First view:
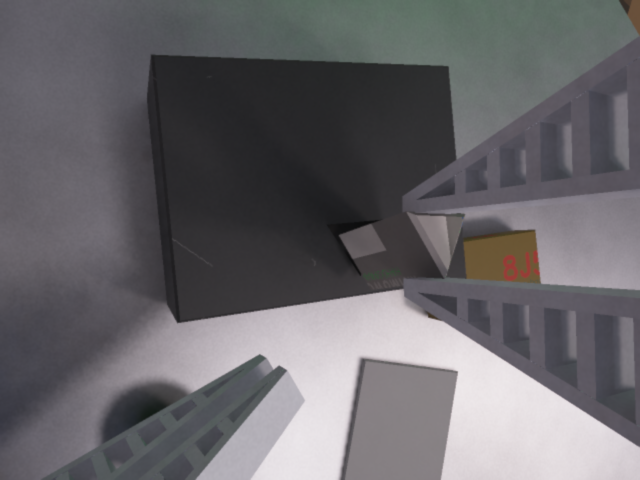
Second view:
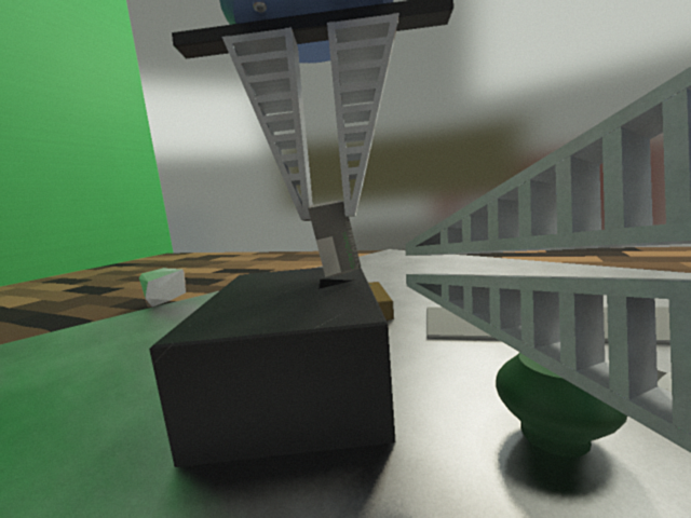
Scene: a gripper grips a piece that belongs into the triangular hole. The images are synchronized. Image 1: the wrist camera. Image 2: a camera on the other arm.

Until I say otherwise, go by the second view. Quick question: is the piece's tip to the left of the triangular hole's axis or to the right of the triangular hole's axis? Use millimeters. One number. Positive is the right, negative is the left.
4
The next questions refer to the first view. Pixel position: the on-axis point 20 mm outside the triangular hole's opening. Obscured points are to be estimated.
(394, 239)
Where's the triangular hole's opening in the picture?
(357, 240)
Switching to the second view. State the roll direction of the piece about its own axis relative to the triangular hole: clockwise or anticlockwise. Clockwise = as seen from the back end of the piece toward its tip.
clockwise
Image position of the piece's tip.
(339, 274)
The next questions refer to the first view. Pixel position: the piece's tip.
(365, 254)
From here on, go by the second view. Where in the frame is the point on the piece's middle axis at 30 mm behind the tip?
(321, 204)
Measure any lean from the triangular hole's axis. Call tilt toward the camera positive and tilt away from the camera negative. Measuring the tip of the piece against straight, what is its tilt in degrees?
+8°
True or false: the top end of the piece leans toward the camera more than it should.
False
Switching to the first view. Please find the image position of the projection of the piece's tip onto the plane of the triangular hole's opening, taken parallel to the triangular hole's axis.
(360, 253)
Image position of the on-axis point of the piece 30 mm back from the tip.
(442, 233)
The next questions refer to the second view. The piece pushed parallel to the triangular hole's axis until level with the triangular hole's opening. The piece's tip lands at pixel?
(340, 281)
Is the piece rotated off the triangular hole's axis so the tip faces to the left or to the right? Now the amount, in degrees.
right, 9°
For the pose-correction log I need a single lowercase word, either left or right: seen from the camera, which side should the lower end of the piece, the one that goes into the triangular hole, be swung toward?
left
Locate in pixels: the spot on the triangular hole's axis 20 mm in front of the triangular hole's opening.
(326, 235)
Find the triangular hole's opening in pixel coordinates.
(331, 282)
